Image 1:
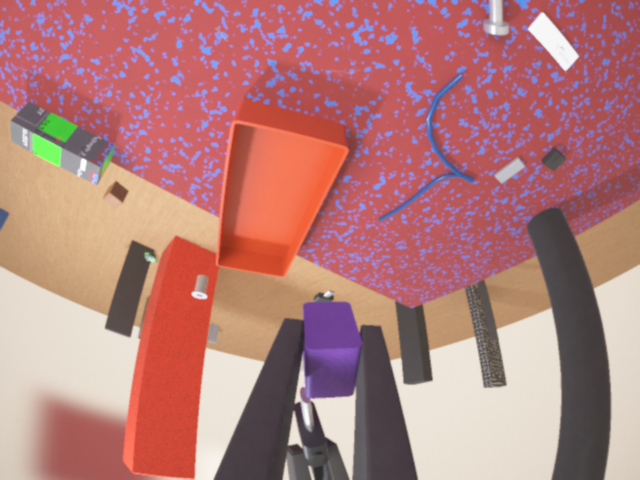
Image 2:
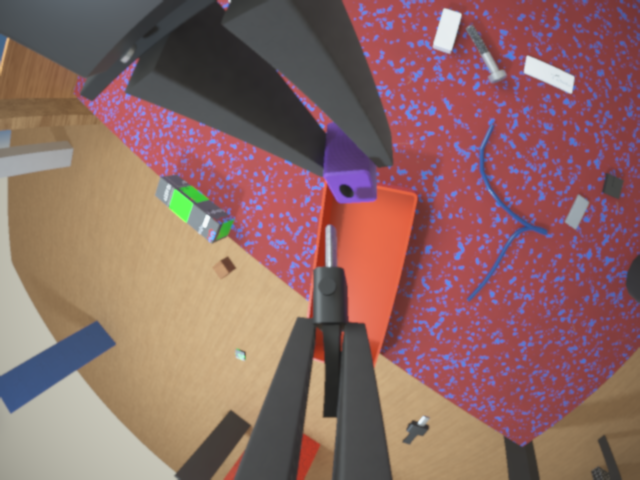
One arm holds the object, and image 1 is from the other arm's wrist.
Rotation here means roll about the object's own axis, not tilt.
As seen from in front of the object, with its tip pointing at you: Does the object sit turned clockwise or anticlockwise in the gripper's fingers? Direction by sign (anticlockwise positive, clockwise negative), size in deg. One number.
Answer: -7
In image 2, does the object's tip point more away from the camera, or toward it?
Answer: Away
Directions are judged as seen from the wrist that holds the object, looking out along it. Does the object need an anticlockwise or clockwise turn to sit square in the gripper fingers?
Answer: Clockwise
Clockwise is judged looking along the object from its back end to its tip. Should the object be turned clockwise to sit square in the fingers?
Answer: Yes
